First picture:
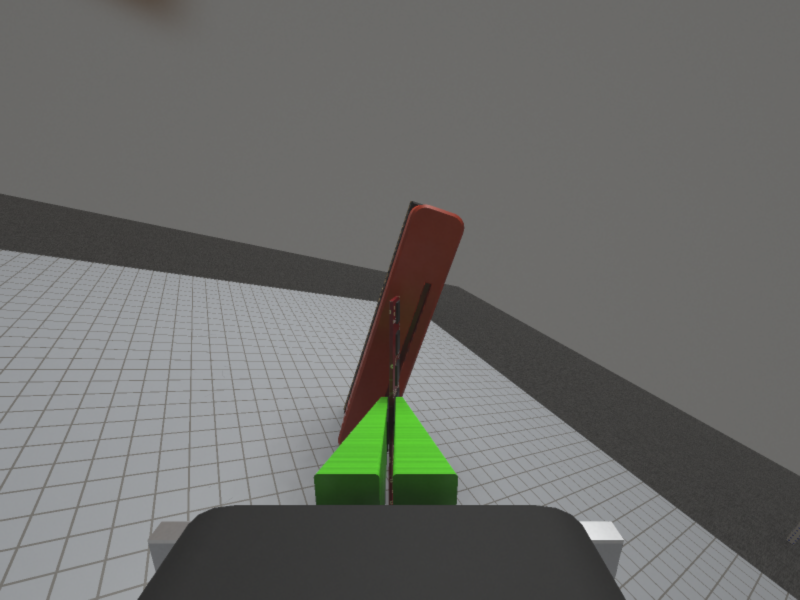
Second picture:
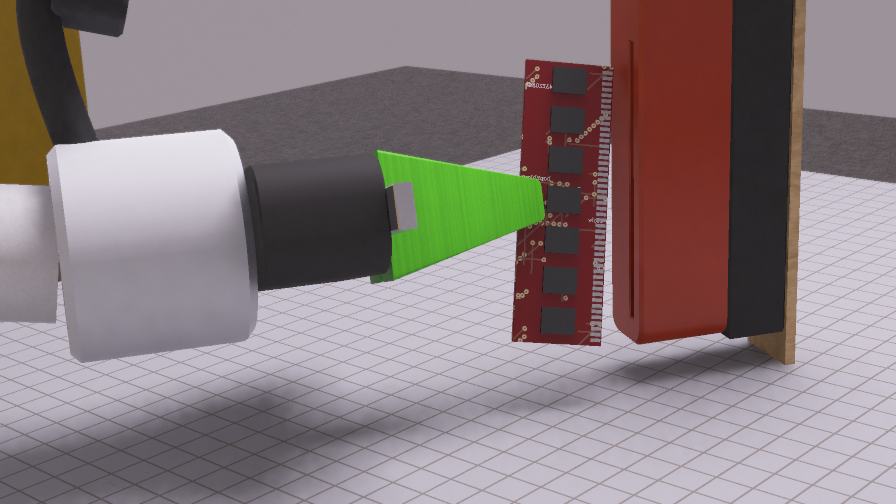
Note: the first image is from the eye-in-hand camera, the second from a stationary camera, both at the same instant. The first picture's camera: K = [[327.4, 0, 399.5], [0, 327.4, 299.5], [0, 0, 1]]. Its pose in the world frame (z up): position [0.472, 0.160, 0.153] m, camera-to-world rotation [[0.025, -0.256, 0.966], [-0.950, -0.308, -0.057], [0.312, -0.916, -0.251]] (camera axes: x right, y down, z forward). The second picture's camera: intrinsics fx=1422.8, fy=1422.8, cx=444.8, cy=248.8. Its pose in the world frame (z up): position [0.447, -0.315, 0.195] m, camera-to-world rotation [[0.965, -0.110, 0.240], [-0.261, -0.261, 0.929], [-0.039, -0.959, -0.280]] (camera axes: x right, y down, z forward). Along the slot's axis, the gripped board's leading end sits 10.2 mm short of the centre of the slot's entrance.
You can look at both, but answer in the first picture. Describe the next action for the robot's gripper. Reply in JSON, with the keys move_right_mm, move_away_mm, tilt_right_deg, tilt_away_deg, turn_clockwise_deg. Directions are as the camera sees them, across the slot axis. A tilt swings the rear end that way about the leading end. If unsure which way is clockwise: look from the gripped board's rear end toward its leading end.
{"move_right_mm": 0.0, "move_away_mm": -6.7, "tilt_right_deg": 5, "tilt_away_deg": 11, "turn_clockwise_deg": 18}

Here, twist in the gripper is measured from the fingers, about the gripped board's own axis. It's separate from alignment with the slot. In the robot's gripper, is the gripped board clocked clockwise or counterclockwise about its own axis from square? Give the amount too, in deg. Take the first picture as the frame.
0°
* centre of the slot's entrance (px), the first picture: (397, 369)
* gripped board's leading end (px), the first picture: (397, 390)
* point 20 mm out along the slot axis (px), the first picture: (397, 389)
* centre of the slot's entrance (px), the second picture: (631, 184)
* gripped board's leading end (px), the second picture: (606, 205)
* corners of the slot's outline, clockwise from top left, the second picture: (629, 44), (632, 46), (633, 316), (629, 313)
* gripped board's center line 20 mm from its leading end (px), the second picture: (551, 202)
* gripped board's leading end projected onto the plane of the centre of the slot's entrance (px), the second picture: (633, 202)
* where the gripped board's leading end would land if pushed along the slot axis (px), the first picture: (397, 380)
